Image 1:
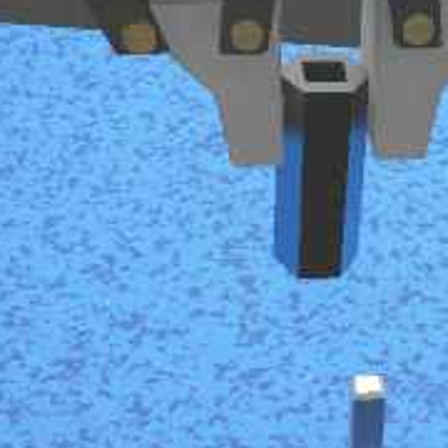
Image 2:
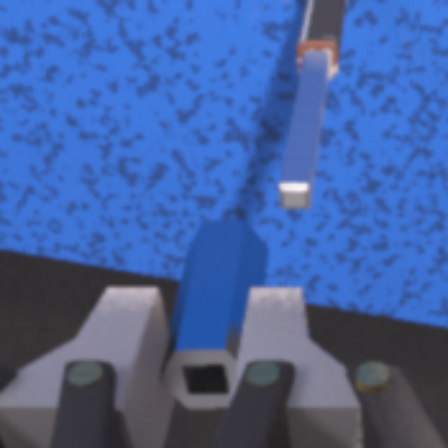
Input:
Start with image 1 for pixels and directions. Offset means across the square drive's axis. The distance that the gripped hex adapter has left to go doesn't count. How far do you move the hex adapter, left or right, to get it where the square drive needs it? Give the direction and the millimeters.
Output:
10.0 mm right
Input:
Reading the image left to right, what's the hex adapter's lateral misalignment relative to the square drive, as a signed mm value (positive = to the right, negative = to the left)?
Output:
-10.0 mm
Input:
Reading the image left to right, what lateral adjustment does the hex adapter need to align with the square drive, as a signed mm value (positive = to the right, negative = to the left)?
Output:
+10.0 mm
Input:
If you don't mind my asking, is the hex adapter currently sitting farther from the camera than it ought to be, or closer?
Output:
farther
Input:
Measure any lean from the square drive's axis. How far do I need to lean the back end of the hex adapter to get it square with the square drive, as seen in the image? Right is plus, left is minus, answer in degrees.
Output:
-2°
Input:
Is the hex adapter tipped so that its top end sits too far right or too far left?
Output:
right
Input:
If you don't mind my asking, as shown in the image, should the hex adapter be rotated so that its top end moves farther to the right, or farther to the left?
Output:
Its top end should move 2° farther to the left.
